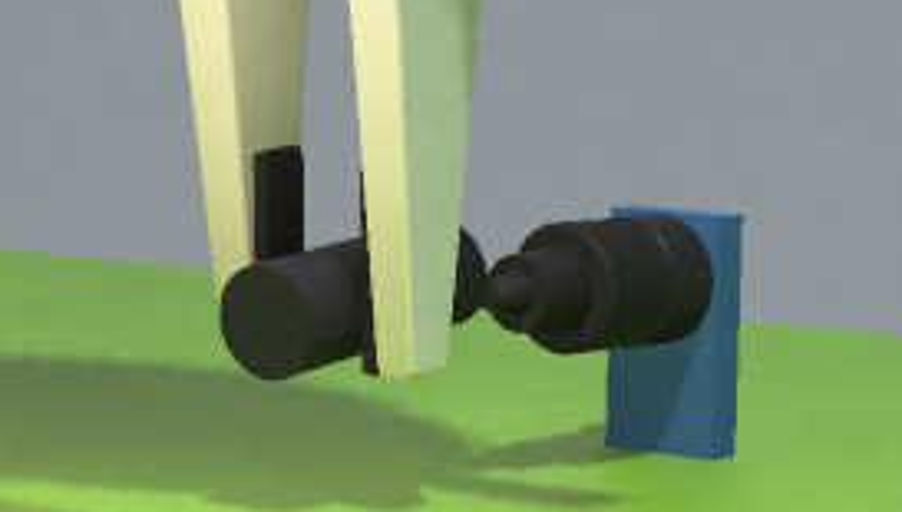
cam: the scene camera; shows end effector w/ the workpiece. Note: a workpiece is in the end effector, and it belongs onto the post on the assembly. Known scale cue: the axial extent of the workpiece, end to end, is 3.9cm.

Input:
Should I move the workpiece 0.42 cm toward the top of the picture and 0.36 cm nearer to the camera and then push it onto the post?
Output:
No. That move goes the wrong way. Swing the workpiece's tail end 7 degrees toward the top of the picture and 2 degrees further from the camera, pivoting on its leading end. Shift the workpiece 0.42 cm toward the bottom of the picture and 0.36 cm nearer to the camera. Then push it straight on.
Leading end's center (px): (443, 271)
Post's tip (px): (485, 296)
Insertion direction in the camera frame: [0.53, -0.15, 0.83]
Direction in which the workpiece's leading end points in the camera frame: [0.48, -0.26, 0.84]
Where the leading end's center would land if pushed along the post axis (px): (462, 269)
